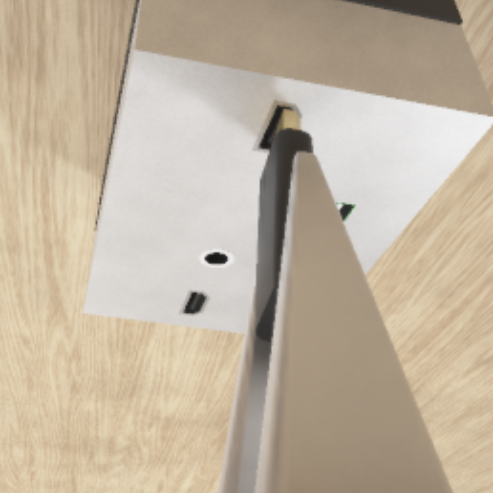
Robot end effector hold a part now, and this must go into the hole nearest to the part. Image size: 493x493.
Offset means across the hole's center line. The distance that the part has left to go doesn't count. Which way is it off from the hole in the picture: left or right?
Right
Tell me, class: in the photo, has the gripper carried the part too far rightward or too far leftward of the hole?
It has carried it too far rightward.
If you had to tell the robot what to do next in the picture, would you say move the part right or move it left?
I'd say move it left.
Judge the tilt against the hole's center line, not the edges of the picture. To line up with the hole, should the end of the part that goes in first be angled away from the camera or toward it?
toward
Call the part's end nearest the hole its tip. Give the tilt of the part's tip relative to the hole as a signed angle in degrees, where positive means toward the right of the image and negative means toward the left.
+3°
